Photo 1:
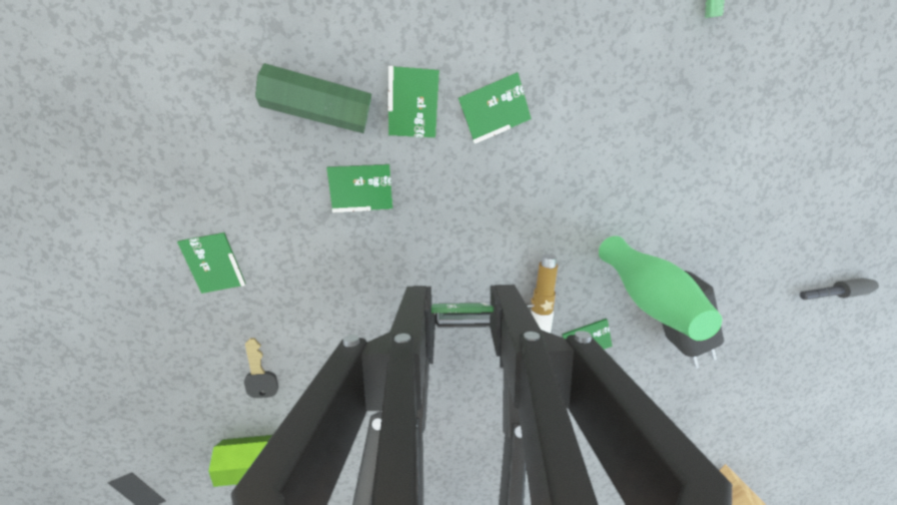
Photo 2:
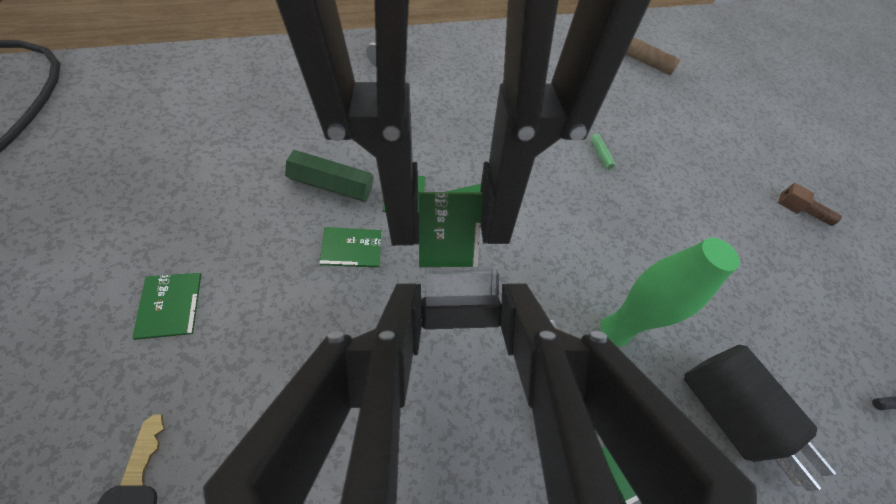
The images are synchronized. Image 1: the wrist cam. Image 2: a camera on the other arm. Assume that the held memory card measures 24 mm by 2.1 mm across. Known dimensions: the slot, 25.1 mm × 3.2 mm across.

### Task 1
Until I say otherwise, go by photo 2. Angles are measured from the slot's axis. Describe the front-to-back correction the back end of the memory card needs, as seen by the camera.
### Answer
Leaning away from the camera
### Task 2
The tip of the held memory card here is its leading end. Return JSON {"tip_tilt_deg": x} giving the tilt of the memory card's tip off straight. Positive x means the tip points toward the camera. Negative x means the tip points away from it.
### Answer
{"tip_tilt_deg": -10}
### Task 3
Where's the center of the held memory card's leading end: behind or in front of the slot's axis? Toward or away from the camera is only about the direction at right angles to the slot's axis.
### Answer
Behind
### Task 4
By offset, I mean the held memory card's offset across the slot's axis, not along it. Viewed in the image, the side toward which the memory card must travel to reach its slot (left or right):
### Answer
Right
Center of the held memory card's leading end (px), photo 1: [458, 305]
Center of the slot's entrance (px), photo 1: [470, 311]
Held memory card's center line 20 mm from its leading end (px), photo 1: [461, 308]
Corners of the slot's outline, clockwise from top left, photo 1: [443, 308], [497, 307], [497, 314], [443, 315]
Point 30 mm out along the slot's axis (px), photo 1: [474, 301]
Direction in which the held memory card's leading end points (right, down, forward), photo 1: [-0.02, 0.08, 1.00]
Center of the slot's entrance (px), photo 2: [461, 270]
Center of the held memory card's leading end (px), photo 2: [448, 266]
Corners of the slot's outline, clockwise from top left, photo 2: [430, 269], [491, 268], [492, 270], [430, 272]
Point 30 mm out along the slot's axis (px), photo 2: [462, 197]
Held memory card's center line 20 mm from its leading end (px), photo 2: [449, 221]
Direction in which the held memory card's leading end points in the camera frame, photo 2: [-0.03, 0.88, 0.48]
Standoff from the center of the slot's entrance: 0.9 mm
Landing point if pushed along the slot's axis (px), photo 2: [448, 268]
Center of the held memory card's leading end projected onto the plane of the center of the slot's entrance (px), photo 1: [458, 305]
